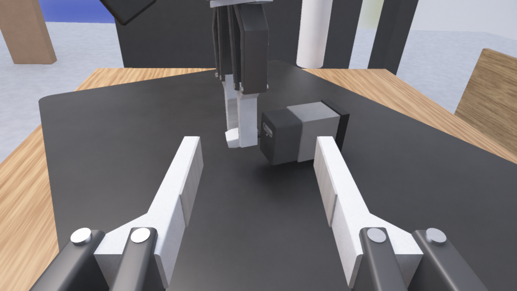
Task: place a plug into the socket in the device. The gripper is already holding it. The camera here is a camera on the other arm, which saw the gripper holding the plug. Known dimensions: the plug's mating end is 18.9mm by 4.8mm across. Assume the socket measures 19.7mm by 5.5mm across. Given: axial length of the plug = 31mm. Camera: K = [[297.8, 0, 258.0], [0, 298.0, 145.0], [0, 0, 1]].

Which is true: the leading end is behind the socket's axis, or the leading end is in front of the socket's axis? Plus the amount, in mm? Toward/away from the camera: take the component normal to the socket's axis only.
Unclear from this view: somewhere between 7.0 mm in front and 4.0 mm behind. I'd look again from closer, or from another side.
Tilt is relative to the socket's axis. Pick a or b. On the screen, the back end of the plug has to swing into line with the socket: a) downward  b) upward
b
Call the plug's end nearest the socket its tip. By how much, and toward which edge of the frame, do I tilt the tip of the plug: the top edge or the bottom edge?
5° toward the bottom edge
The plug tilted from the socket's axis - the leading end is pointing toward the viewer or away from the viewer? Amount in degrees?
Toward, 17°
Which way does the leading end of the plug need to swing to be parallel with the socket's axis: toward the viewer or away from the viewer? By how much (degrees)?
Away, 17°
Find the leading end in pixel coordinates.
(259, 131)
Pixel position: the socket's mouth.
(267, 129)
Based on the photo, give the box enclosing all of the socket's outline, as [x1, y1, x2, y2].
[263, 123, 271, 136]
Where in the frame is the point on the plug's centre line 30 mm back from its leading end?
(228, 139)
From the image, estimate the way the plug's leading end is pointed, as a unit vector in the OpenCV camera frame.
[0.96, -0.26, 0.06]
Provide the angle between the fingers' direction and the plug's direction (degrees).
101°
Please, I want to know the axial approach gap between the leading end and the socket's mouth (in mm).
8.8 mm
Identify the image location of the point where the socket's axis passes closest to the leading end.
(259, 131)
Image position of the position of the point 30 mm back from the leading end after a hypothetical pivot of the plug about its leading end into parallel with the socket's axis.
(228, 136)
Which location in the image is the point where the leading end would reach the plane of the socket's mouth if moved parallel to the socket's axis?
(268, 129)
